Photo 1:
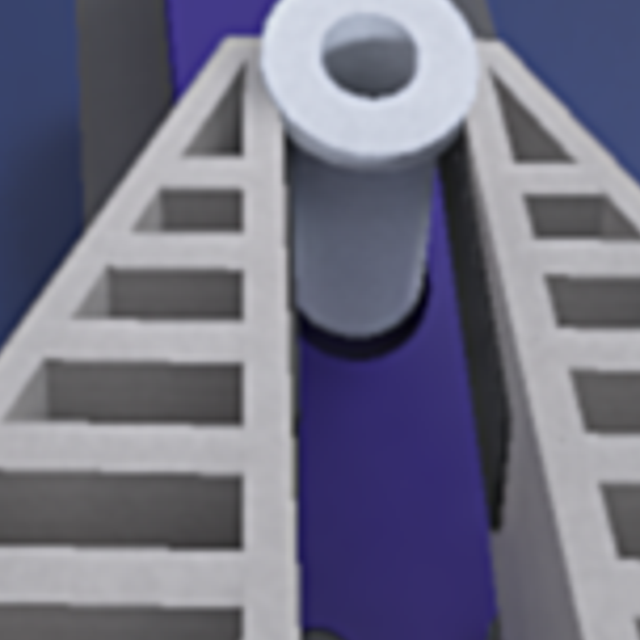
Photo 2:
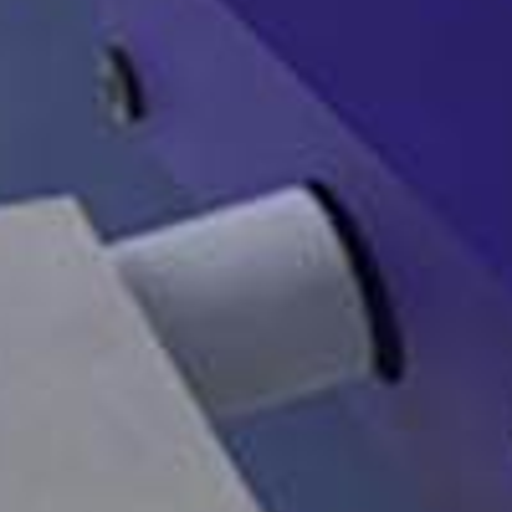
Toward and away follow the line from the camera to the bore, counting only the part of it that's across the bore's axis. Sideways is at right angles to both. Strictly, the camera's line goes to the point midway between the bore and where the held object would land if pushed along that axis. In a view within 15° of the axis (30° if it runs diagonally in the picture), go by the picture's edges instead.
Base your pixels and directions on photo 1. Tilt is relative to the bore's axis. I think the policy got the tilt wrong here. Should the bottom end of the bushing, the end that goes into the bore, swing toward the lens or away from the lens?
away
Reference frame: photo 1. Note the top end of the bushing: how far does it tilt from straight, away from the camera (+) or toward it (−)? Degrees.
2°
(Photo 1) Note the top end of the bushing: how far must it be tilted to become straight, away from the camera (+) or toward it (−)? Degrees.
-2°
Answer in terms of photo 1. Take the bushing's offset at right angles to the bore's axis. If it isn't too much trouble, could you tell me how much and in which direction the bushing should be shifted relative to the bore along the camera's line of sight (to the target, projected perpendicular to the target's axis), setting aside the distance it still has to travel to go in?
0.7 mm toward the camera
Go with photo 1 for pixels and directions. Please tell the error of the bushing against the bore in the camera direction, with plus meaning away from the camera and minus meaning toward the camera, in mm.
+0.7 mm
